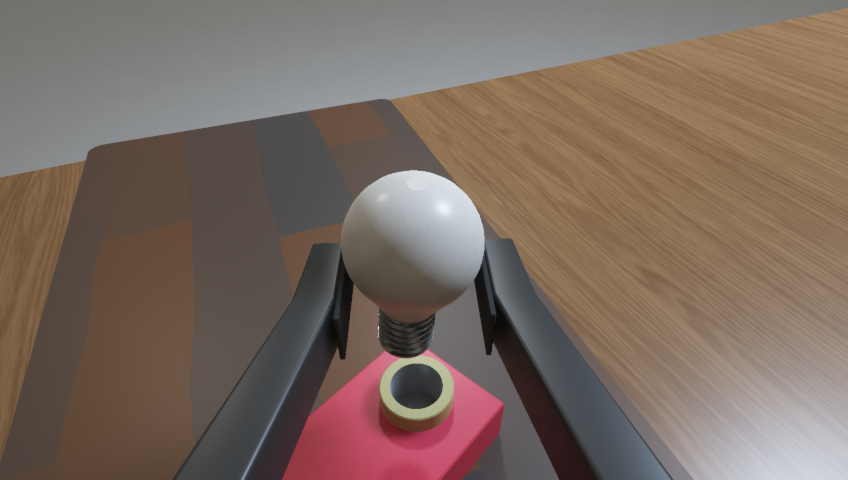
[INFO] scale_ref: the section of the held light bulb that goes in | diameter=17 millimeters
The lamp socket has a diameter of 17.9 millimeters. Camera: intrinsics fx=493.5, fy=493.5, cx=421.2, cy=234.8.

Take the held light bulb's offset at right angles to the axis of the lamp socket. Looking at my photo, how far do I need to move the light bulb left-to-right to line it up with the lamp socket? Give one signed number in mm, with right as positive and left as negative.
+3.1 mm
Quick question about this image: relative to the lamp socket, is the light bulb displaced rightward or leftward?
It's displaced leftward.
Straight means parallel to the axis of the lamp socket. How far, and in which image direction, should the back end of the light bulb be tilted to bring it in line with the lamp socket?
4.6° to the left
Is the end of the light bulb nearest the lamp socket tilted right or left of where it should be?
left
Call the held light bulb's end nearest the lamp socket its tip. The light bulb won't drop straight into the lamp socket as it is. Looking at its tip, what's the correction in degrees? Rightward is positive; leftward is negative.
+4.6°
